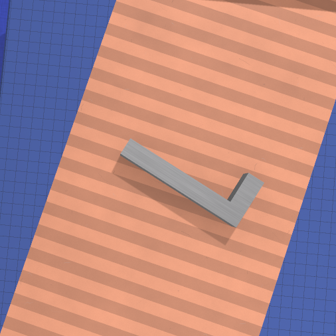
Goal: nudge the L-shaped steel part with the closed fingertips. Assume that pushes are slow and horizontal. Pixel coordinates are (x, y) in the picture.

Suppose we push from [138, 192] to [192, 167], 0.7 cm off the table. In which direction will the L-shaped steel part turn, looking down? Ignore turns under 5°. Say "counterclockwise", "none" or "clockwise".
clockwise
